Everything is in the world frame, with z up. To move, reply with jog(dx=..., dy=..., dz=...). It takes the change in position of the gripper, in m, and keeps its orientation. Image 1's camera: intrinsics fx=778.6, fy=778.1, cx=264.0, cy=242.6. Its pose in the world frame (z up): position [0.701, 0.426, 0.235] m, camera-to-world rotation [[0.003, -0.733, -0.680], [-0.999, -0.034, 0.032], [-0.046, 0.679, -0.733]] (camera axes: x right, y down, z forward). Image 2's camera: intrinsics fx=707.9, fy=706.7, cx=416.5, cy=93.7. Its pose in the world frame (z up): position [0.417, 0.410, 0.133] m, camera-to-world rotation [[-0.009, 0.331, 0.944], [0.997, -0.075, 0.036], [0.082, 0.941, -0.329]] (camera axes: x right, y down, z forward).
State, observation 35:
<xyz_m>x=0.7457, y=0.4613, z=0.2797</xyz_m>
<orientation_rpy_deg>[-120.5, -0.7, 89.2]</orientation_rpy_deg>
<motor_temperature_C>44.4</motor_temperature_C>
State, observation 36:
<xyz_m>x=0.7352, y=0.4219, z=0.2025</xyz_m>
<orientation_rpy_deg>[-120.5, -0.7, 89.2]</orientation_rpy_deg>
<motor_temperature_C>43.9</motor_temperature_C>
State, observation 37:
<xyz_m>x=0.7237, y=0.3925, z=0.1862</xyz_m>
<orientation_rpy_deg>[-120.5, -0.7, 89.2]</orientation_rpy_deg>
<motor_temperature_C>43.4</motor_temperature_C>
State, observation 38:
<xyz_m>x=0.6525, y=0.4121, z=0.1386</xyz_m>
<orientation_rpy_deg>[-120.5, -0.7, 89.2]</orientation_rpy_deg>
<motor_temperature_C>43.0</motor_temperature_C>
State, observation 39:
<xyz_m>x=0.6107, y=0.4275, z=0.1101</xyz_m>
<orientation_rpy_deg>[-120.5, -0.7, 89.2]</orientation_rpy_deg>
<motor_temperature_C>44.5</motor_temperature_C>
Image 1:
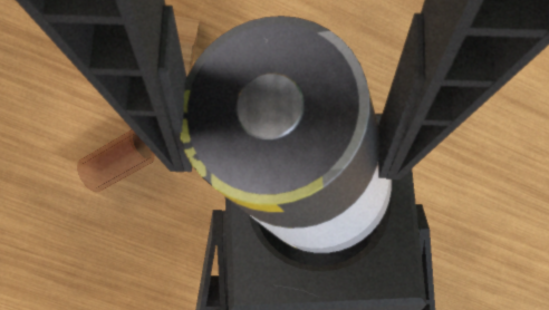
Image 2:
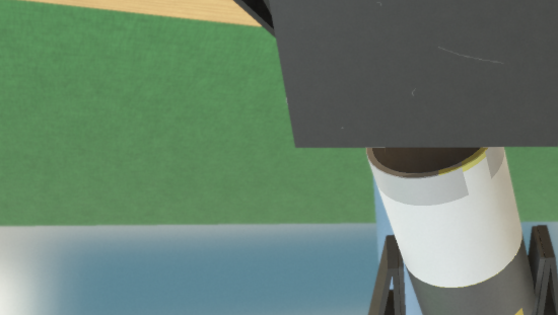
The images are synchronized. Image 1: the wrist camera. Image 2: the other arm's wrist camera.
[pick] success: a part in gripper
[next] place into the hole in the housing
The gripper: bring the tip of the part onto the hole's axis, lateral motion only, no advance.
jog(dx=0.0014, dy=-0.0002, dz=-0.0024)
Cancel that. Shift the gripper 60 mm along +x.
jog(dx=0.0600, dy=0.0000, dz=0.0000)
